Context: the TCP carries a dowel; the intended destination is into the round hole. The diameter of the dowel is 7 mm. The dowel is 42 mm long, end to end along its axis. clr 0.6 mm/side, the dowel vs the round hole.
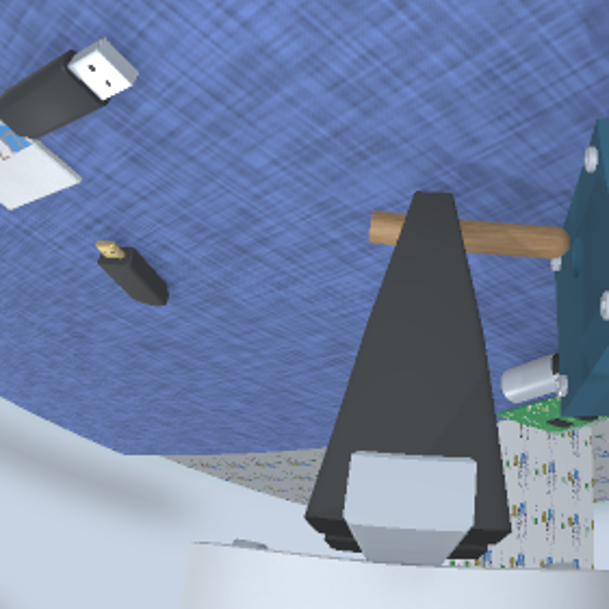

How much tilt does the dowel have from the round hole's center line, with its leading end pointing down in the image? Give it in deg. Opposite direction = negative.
2
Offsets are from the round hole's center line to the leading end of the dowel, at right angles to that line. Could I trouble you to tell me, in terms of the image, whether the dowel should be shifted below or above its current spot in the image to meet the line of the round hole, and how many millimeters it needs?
Below, 3 mm
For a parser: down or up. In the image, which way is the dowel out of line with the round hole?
up
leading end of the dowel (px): [569, 243]
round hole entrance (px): [576, 257]
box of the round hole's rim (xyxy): [572, 238, 581, 277]
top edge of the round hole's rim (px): [577, 238]
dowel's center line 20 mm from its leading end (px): [476, 237]
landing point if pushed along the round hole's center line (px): [575, 243]
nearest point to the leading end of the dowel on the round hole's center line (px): [570, 257]
